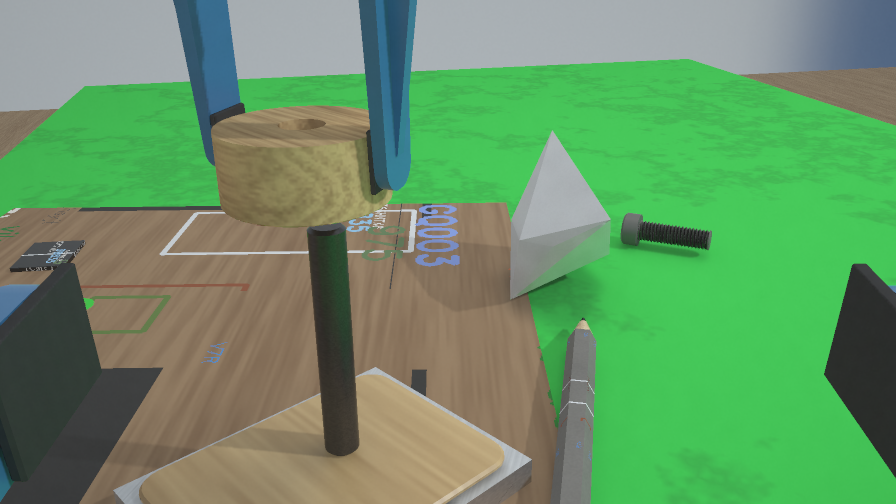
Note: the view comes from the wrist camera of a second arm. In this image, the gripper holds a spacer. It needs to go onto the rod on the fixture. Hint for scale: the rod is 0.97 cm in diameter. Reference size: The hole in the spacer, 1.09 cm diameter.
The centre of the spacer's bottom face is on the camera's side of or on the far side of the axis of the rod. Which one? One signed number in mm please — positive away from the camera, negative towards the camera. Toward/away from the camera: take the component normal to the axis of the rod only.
-5.8
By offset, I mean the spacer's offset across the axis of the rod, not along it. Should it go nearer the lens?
No
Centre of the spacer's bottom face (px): (307, 197)
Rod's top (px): (326, 225)
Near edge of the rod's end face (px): (326, 230)
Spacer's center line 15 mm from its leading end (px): (302, 135)
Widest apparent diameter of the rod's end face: 31 px
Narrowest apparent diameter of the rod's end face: 11 px
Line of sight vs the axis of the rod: 69.5 degrees
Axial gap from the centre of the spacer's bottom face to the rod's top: 9.5 mm
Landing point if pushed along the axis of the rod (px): (310, 234)
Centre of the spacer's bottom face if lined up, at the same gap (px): (323, 189)
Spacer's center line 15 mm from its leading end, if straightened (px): (302, 135)
